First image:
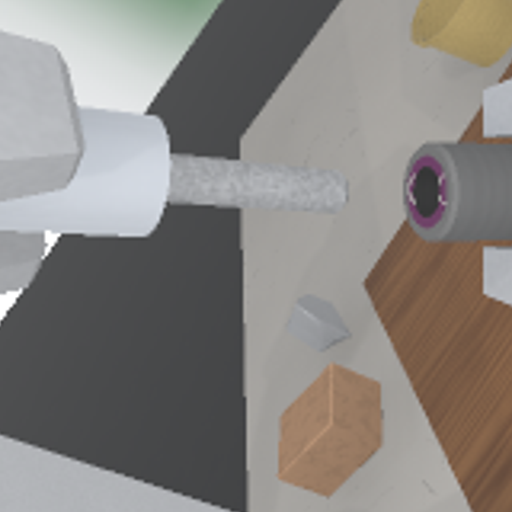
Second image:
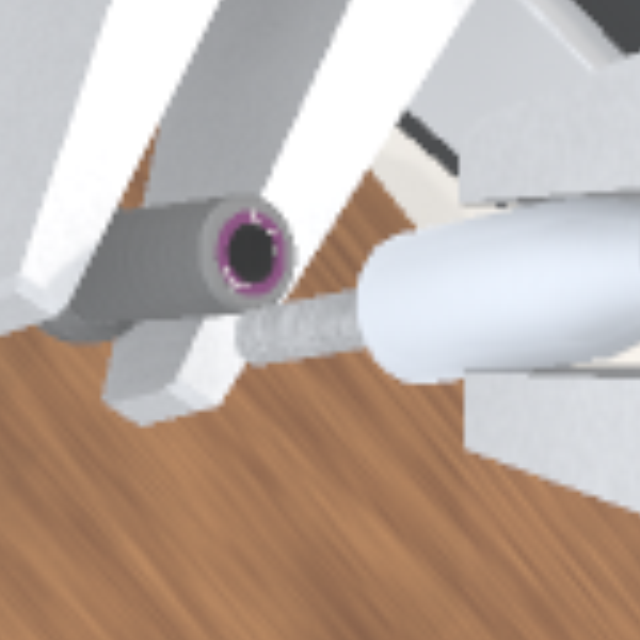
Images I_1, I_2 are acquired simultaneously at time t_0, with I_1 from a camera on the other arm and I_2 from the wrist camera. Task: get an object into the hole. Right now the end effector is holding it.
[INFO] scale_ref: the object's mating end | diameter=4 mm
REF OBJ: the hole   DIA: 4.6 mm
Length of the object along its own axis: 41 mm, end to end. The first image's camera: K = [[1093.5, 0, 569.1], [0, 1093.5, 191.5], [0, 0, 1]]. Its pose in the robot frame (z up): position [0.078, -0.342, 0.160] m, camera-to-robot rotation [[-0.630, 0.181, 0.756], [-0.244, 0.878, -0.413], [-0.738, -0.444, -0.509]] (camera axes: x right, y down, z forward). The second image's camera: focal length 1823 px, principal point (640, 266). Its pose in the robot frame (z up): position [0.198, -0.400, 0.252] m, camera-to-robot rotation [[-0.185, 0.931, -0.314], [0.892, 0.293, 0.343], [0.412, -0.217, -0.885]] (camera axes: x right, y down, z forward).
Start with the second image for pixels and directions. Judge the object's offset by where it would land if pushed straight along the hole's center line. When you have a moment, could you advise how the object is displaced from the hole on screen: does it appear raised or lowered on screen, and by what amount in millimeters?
Lowered, 6.2 mm

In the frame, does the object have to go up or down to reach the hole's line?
It has to go up in the frame.

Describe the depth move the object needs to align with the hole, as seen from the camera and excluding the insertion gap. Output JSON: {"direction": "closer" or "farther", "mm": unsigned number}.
{"direction": "farther", "mm": 4.2}

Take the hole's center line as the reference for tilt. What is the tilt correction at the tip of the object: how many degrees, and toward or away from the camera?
2° toward the camera

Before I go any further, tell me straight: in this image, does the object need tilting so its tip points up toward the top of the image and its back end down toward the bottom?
Yes

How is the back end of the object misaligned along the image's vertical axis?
Tilted up
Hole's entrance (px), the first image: (426, 192)
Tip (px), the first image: (341, 192)
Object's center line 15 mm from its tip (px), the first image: (181, 178)
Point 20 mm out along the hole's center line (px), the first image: (207, 192)
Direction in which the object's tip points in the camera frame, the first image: [0.74, 0.08, 0.67]
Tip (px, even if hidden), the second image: (251, 338)
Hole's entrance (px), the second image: (251, 253)
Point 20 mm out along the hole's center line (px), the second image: (438, 234)
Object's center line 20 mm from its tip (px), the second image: (436, 305)
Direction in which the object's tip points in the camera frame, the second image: [-0.74, 0.13, 0.66]
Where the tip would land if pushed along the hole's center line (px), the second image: (212, 340)
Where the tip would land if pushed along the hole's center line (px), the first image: (384, 192)

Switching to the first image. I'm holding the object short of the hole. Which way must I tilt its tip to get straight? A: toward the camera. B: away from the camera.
A
